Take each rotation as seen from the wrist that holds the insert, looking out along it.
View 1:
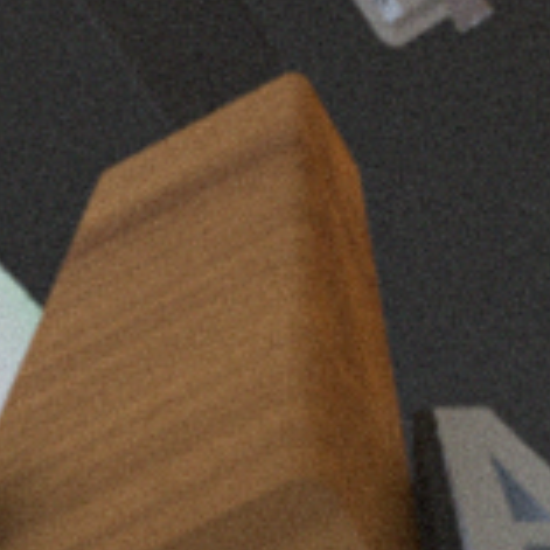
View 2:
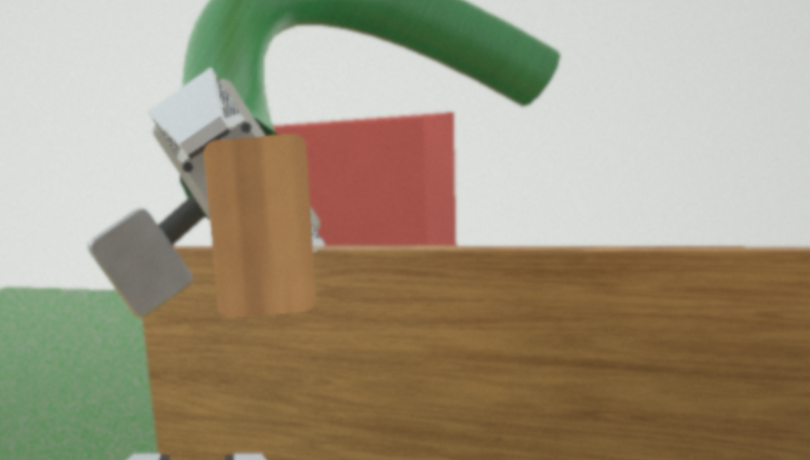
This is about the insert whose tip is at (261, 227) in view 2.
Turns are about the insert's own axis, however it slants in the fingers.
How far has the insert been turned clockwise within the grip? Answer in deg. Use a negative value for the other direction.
-29
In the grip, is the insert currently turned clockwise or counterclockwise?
counterclockwise
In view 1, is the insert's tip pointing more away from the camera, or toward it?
away
